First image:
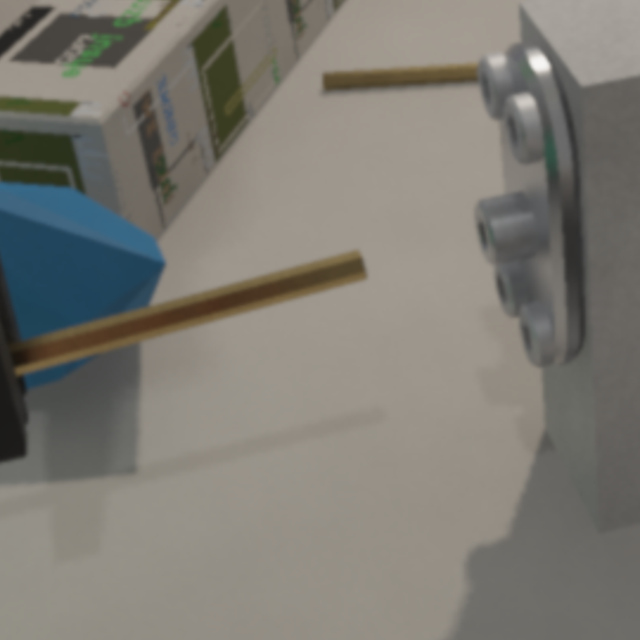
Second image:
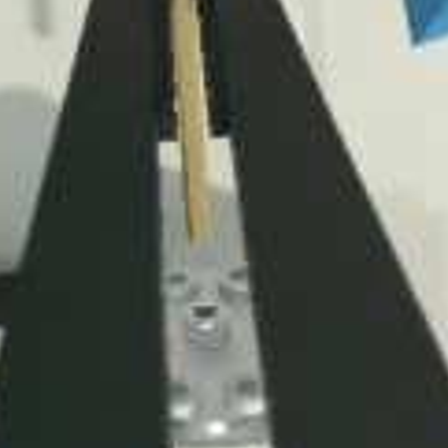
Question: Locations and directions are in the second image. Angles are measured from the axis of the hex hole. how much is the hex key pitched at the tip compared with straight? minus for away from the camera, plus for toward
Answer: +4°
